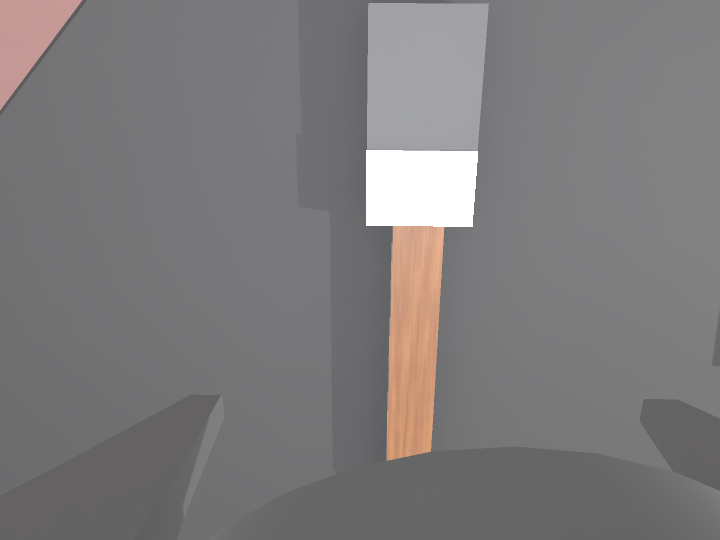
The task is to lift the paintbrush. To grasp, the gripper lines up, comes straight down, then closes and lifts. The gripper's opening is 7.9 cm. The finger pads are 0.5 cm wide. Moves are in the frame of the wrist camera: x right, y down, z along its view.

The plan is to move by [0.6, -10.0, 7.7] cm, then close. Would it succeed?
Yes.

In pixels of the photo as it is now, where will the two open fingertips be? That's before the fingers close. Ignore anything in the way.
[298, 46] and [539, 43]

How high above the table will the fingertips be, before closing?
0.5 cm
